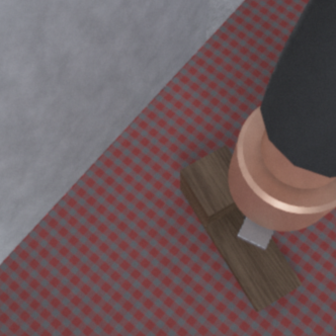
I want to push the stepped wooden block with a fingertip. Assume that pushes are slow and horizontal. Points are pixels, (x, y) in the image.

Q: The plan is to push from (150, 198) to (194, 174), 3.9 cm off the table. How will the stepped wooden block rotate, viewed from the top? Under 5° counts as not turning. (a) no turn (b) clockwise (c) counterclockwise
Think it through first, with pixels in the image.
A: In the image, it goes mostly right.
The center of mass is at (227, 210). Projected to the push's height, it's at (229, 205).
The push's line passes above the center of mass.
Pushing right, above the center of mass, turns it clockwise.
Answer: b
